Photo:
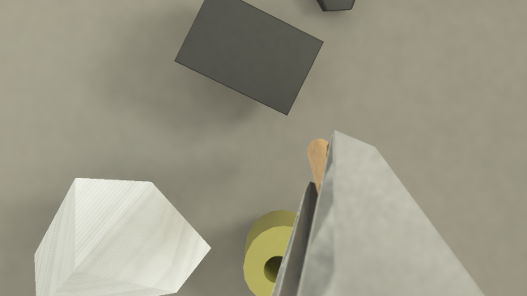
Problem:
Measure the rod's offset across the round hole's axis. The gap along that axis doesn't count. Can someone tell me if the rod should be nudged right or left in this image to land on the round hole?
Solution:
It should be nudged left.
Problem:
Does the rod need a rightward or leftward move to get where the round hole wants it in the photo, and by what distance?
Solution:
Leftward, 13.0 mm
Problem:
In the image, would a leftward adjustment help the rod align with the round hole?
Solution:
Yes
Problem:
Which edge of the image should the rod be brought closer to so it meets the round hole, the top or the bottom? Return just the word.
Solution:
bottom
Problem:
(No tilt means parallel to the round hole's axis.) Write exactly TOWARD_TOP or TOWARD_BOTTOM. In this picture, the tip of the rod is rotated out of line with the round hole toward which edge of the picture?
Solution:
TOWARD_TOP
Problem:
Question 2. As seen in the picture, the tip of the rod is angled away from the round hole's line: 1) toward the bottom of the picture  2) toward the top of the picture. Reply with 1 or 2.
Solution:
2
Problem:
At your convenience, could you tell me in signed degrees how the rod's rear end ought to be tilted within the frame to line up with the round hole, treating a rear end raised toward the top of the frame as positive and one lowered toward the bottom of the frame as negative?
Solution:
+2.8°
